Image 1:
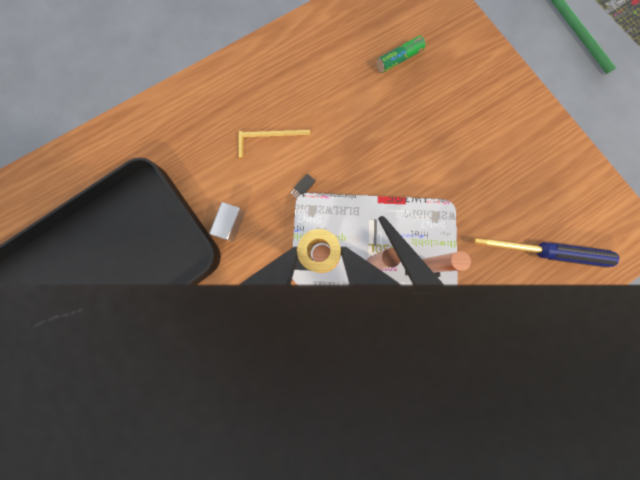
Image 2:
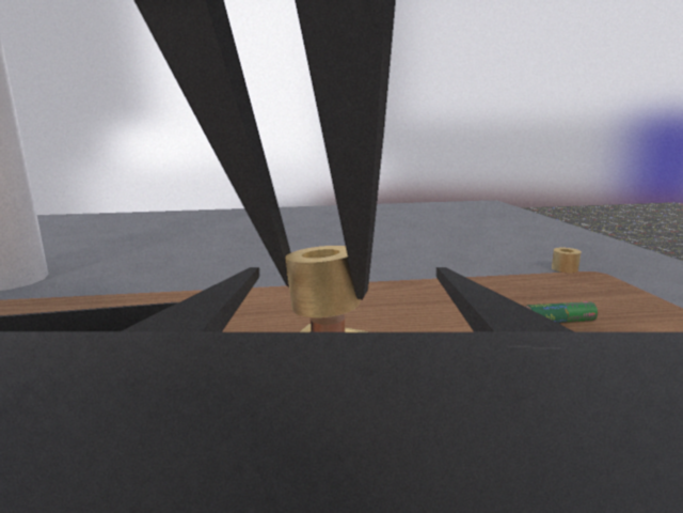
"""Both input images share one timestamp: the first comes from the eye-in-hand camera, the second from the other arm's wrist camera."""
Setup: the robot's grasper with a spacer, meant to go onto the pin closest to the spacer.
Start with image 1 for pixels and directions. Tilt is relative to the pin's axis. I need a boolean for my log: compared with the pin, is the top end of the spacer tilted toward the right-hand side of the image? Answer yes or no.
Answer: no
